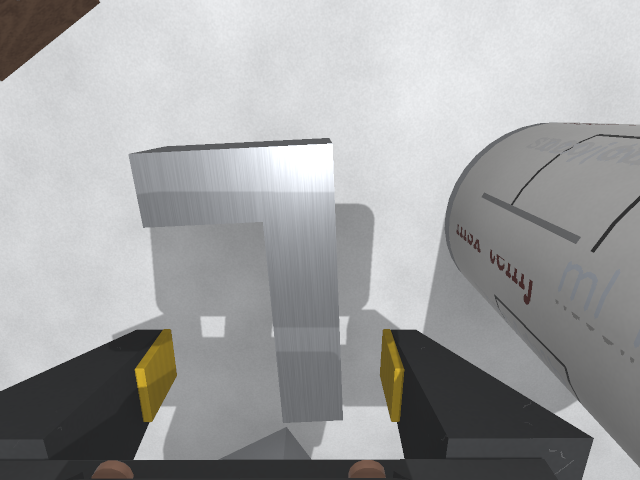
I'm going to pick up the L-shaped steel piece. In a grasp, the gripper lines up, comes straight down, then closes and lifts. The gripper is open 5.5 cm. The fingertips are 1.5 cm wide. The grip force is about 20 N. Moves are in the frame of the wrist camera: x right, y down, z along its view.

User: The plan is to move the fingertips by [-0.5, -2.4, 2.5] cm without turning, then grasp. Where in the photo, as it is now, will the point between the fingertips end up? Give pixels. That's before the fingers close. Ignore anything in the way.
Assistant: [271, 259]

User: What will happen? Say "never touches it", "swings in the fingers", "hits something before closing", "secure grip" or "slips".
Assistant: secure grip
